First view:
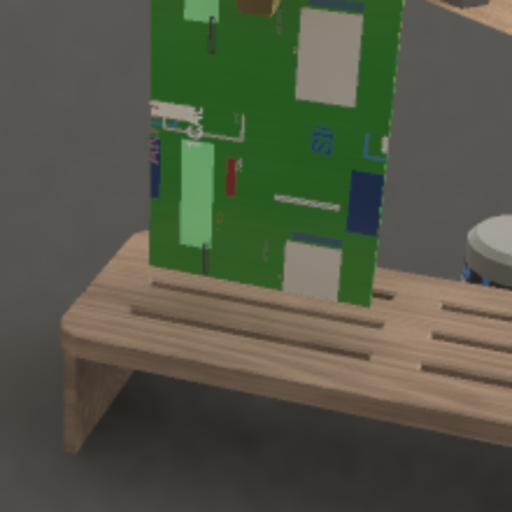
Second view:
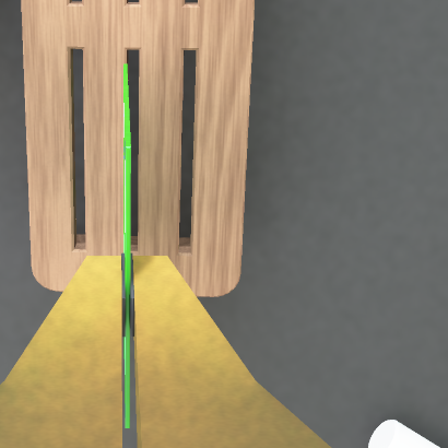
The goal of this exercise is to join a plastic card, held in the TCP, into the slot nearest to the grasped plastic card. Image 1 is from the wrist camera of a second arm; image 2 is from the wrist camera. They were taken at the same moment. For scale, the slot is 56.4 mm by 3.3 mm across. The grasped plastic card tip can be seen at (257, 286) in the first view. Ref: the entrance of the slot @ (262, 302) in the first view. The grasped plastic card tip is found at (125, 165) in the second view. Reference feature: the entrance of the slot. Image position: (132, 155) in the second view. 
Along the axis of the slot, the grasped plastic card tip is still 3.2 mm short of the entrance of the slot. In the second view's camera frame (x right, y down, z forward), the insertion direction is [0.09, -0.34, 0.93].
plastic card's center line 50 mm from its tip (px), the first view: (268, 92)
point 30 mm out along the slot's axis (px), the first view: (271, 186)
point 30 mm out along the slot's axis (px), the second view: (122, 188)
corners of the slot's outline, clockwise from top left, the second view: (126, 49), (139, 50), (137, 252), (126, 251)
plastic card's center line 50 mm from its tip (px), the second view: (126, 227)
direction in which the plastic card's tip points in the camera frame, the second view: [0.00, -0.34, 0.94]
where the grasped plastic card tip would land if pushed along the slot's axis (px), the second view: (126, 161)
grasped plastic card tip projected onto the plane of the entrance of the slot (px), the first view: (256, 298)
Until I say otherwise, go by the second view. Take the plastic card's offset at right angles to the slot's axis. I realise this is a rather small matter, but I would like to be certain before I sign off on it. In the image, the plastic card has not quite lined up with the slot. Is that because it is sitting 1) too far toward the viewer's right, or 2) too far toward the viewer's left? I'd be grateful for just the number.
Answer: 2
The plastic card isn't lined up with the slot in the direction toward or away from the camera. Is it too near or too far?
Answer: Too far
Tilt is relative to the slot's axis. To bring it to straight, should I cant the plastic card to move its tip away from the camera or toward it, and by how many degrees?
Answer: Tip toward the camera, 2°
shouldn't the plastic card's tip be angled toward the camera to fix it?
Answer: yes
